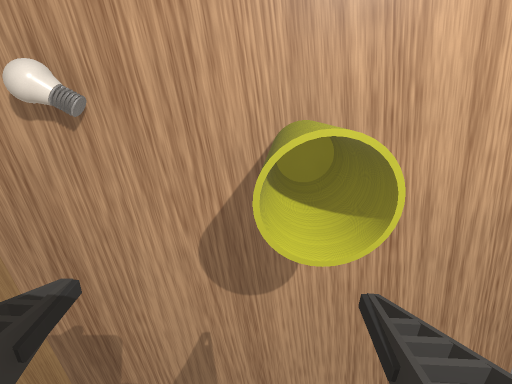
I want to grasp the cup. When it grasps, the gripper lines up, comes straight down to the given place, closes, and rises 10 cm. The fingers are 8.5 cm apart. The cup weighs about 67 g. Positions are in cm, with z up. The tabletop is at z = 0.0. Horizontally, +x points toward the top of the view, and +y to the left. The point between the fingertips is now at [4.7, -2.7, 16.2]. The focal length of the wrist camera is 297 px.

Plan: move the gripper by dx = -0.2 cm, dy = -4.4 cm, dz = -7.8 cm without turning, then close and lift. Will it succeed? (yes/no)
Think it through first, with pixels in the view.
Open fingertips: [242, 193] and [397, 201]
Their height above the table: 8.4 cm
Way in: clear.
The fingers overlap it by 1.3 cm from their tips.
Width at the pads: 7.5 cm
Once gripped, the pads press on it head-on.
Weight: about 67 g
Center of mass: [312, 172], 0.3 cm horizontally from the middle of where it's gripped
The pads can hold that.
Answer: yes
